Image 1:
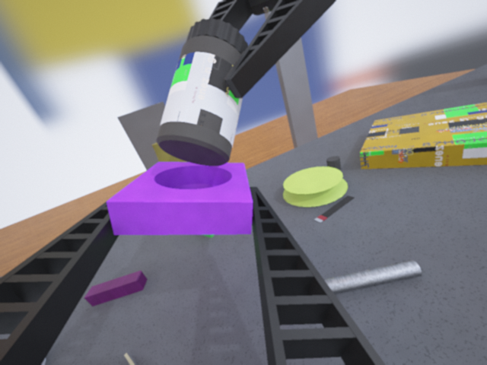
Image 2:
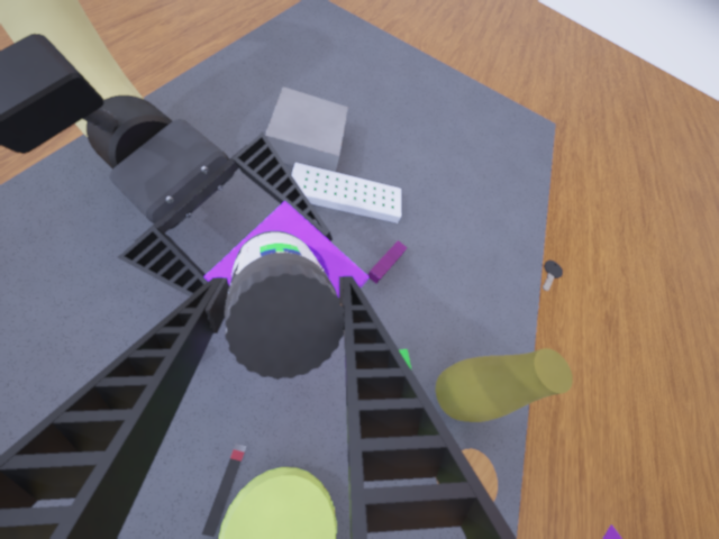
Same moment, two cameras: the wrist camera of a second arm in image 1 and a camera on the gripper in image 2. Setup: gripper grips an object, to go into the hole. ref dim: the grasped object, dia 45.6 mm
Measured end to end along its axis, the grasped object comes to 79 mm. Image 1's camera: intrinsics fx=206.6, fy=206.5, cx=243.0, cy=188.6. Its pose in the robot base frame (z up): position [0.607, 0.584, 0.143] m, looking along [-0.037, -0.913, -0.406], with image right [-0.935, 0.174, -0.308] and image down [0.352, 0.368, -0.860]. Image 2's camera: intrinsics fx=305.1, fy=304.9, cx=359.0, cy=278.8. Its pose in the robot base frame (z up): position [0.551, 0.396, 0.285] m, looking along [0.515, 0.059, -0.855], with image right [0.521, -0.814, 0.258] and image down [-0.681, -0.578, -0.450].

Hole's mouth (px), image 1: (194, 175)
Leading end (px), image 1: (193, 154)
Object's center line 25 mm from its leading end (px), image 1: (202, 119)
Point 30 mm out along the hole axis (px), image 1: (191, 130)
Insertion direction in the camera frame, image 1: [-0.03, 0.93, 0.37]
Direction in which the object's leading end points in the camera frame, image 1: [-0.18, 0.97, -0.18]
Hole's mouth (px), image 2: (289, 278)
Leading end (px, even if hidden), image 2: (275, 267)
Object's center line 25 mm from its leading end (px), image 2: (278, 281)
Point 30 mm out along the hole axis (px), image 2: (280, 268)
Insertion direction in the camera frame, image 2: [-0.06, 0.19, 0.98]
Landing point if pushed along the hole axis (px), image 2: (280, 273)
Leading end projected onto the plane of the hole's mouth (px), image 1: (194, 178)
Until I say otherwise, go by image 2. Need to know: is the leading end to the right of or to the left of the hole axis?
Left
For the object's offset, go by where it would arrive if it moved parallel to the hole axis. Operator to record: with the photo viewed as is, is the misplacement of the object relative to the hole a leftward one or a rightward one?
Leftward
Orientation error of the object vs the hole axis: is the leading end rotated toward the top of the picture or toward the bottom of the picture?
Up
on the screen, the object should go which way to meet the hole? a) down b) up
a
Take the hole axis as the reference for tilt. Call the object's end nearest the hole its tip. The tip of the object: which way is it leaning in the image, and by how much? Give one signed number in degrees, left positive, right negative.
15°
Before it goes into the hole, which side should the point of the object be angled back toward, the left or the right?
It should be angled back toward the right.
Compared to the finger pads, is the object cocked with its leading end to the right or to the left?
Left
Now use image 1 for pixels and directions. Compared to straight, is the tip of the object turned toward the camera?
Yes
